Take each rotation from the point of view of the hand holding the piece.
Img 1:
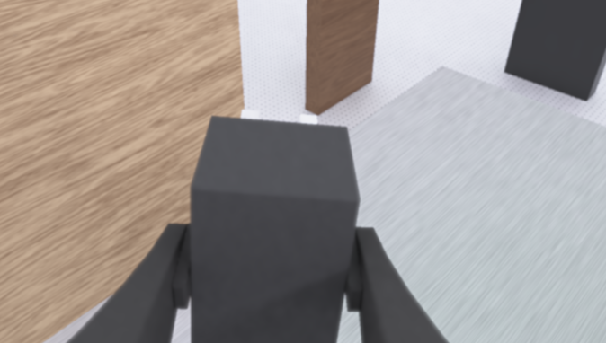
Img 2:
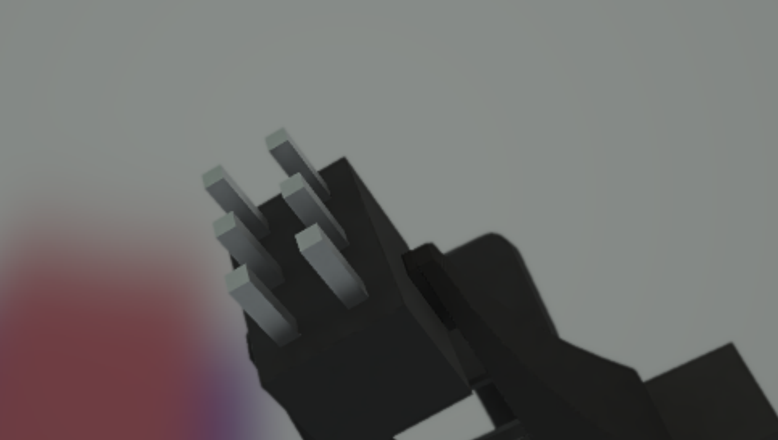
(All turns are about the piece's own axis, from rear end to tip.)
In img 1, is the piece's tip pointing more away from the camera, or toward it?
Away
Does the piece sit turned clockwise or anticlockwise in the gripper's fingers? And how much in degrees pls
4 deg clockwise
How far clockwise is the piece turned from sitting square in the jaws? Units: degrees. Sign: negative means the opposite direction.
4
